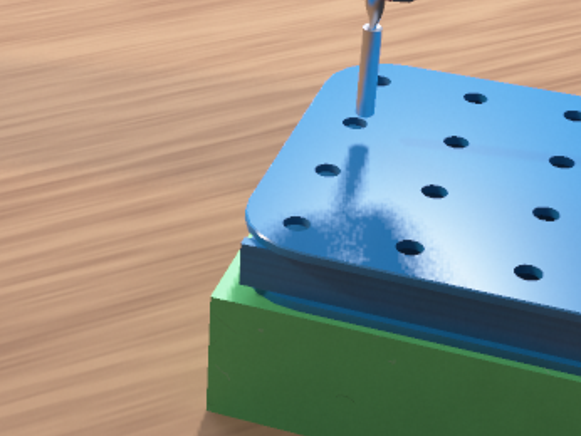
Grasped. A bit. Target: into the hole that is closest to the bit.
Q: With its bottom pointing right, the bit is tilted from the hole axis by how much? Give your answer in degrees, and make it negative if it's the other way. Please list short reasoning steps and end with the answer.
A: Bottom at (364, 114)
20 mm back along its center line: (371, 43)
If it were straight, that would be at (371, 43)
The difference has a component of 0.0 px right
At about 4.05 px/mm, that's 0.0 / 4.05 = 0.0 mm
Its top leans asin(0.0 / 20) = 0° that way
So: 0

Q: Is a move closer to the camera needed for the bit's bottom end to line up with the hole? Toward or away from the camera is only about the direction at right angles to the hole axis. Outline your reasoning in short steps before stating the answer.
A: Bottom at (364, 114), hole at (355, 123)
Gap along the axis ≈ 6.4 mm
Pushed straight in, it lands at (362, 136)
Its miss has a component of 12.6 px closer to the camera
Scale that way ≈ 1.81 px/mm
Offset = 12.6 / 1.81 = 7.0 mm
So: no

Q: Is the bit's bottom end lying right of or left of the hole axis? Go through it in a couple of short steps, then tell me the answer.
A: Bottom at (364, 114), hole at (355, 123)
Gap along the axis ≈ 6.4 mm
Pushed straight in, it lands at (362, 136)
Its miss has a component of 8.6 px right
Scale that way ≈ 3.88 px/mm
Offset = 8.6 / 3.88 = 2.2 mm
So: right
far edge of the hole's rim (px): (355, 117)
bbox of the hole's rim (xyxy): [342, 117, 367, 129]
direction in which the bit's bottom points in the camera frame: [-0.02, 0.87, 0.50]
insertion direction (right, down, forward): [-0.02, 0.87, 0.50]
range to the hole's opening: 38.8 cm
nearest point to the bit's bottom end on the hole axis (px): (357, 101)
